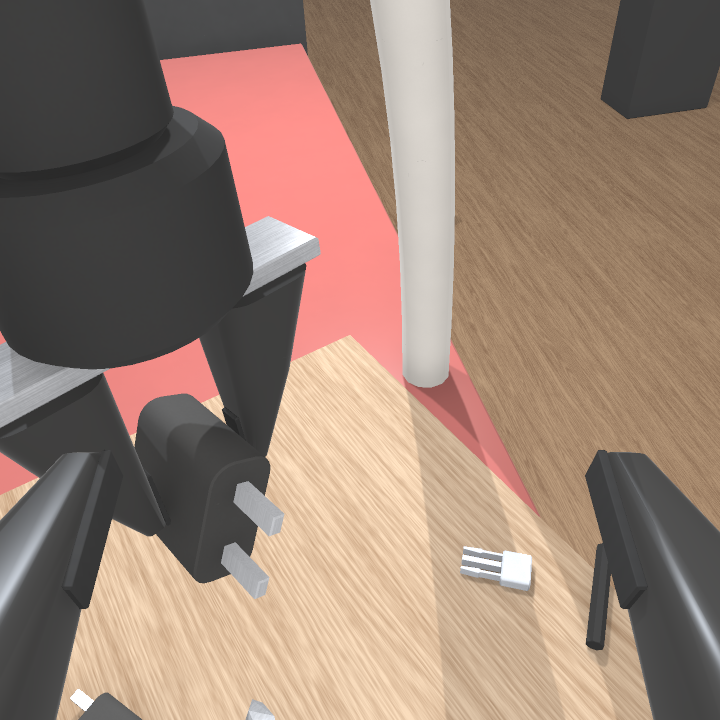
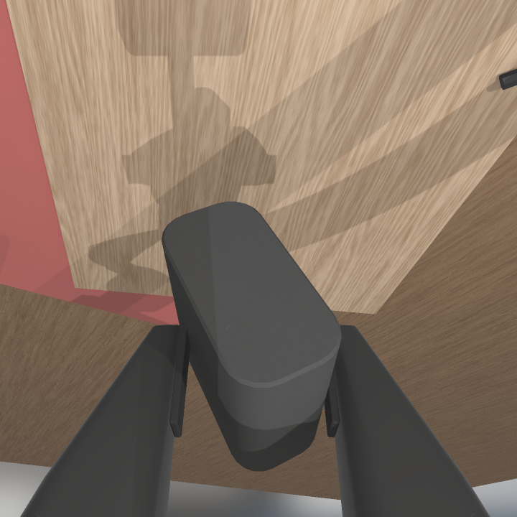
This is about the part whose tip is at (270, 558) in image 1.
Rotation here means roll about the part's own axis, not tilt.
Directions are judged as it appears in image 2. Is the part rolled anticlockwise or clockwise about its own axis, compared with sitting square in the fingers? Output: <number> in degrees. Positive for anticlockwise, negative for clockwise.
27

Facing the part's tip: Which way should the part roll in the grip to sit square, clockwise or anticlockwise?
anticlockwise

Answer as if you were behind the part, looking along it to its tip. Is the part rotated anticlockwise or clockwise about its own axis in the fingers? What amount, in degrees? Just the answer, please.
anticlockwise, 27°
